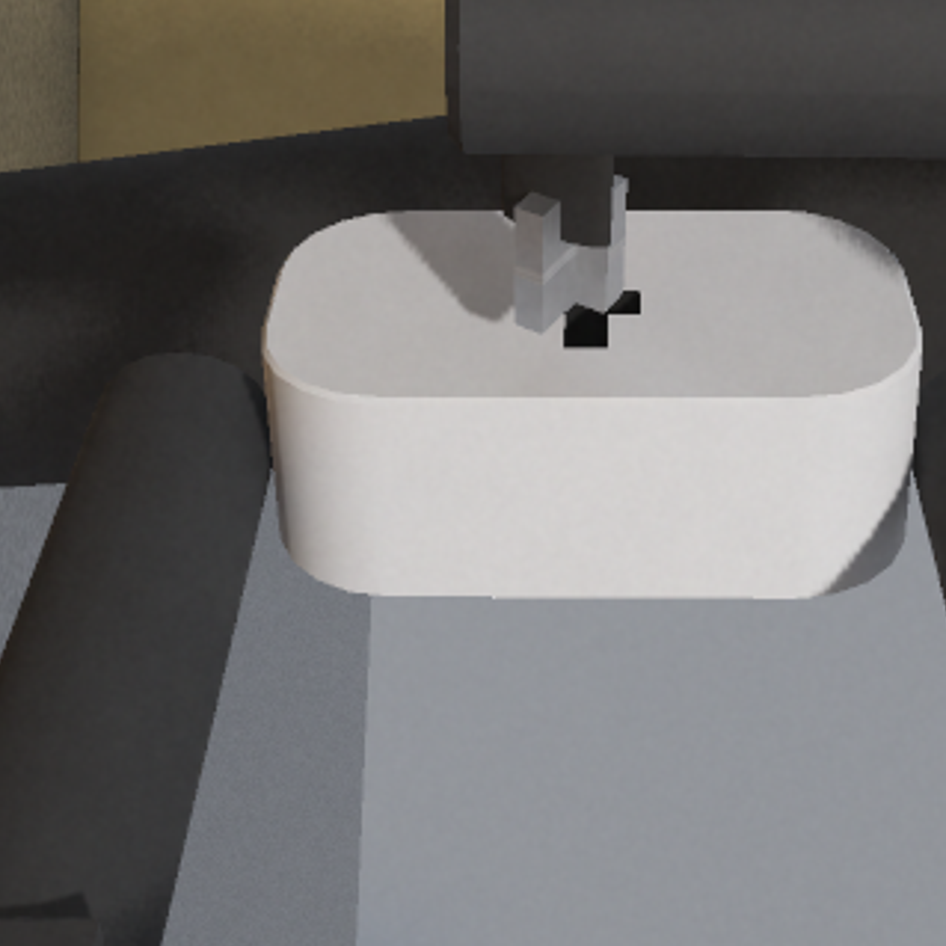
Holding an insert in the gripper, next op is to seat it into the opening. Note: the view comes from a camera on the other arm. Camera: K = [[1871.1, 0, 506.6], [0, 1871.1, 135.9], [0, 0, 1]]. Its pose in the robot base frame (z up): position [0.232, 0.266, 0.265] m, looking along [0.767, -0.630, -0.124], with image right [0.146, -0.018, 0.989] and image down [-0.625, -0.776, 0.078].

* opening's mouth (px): (586, 318)
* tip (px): (554, 305)
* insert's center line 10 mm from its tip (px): (555, 176)
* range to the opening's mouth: 12.8 cm
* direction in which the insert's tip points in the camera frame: [0.01, 0.86, 0.51]
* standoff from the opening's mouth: 3 mm
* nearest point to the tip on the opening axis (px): (585, 275)
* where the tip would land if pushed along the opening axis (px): (555, 349)
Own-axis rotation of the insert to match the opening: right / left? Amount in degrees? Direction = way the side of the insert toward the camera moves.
30.3° right
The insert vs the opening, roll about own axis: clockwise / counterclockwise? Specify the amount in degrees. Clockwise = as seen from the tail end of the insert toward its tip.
30.3° clockwise
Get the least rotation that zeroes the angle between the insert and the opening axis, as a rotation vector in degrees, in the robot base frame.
[-2, 0, -4]
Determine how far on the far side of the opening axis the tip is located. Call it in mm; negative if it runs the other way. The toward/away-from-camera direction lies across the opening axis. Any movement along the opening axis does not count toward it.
-4
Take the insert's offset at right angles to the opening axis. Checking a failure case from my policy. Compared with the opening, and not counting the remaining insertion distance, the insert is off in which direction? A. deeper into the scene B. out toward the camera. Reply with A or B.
B
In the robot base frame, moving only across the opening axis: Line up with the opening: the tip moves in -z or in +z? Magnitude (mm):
2 mm +z
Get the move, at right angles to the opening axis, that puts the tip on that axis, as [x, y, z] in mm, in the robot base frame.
[4.0, -0.8, 1.6]
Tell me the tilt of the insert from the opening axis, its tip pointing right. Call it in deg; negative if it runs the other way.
-1.1
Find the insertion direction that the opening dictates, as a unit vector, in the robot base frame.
[-0.21, -0.98, 0.04]
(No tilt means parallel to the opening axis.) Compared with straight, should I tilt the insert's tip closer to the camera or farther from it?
Closer to the camera.
